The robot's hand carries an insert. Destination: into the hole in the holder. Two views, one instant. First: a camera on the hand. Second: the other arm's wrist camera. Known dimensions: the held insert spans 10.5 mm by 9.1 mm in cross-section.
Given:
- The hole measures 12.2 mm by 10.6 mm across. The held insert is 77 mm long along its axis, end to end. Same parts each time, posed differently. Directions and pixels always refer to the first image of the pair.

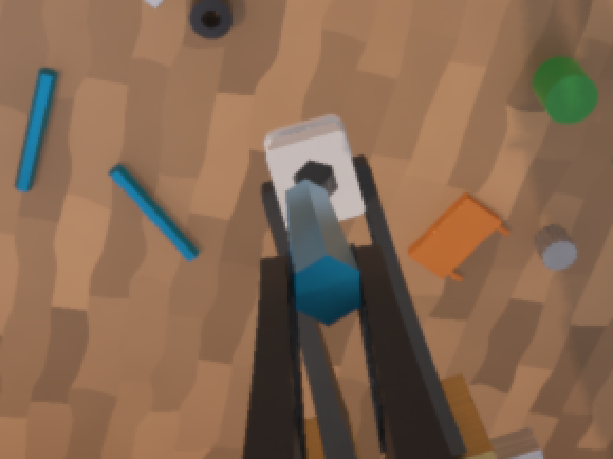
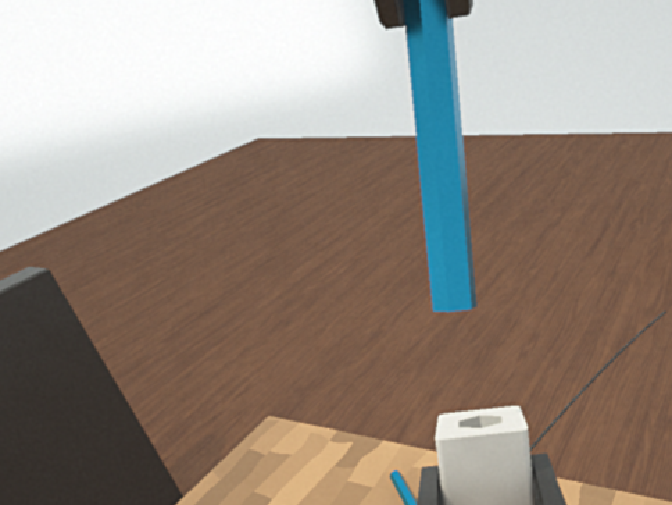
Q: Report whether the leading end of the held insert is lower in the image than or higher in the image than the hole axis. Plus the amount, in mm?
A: lower, 1 mm
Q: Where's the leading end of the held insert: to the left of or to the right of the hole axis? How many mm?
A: left, 3 mm
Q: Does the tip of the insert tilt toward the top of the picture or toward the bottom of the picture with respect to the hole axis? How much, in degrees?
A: up, 1°
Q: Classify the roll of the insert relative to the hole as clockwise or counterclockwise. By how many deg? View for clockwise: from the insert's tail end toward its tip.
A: clockwise, 15°

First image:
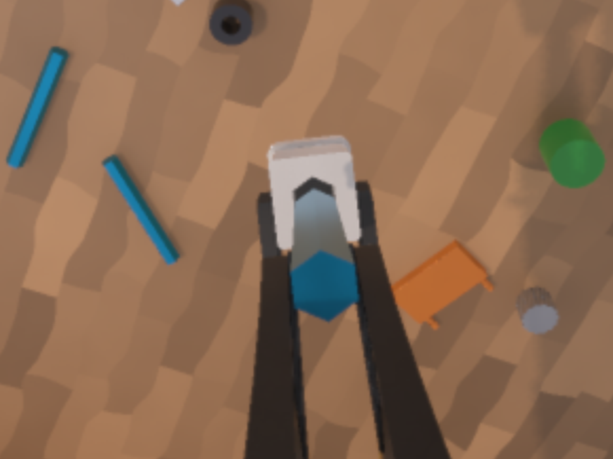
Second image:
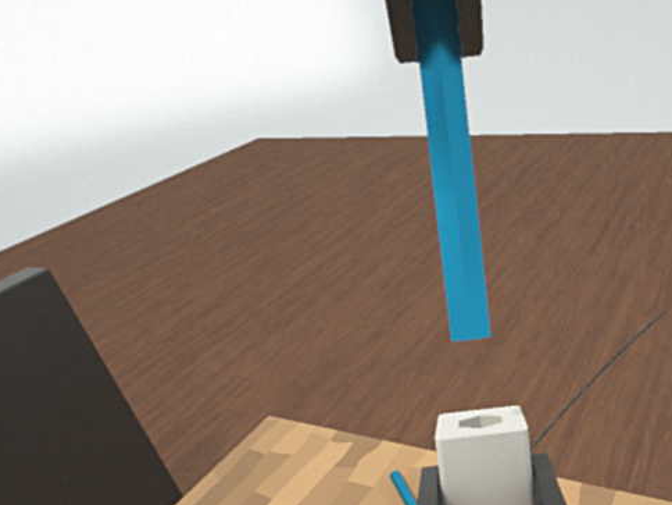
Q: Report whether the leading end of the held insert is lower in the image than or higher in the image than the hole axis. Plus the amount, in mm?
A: 0 mm
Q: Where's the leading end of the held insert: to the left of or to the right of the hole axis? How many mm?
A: 0 mm
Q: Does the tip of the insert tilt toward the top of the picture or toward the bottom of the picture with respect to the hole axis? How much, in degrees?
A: 0°
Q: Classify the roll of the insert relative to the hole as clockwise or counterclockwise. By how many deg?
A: 0°

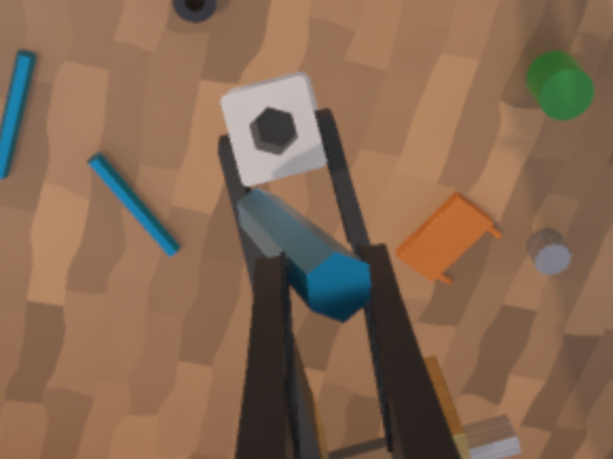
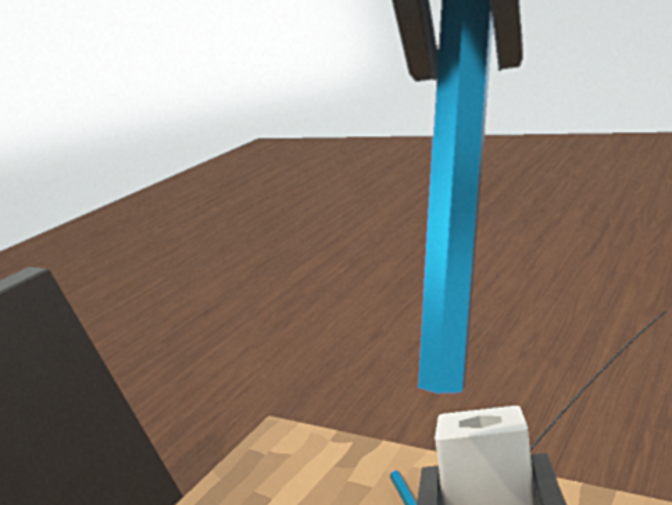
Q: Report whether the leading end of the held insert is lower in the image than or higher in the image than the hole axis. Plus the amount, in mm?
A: lower, 17 mm
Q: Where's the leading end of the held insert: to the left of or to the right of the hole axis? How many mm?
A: left, 3 mm
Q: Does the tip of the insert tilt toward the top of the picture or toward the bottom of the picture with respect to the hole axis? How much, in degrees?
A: up, 1°
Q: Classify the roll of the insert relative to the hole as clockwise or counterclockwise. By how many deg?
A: clockwise, 8°
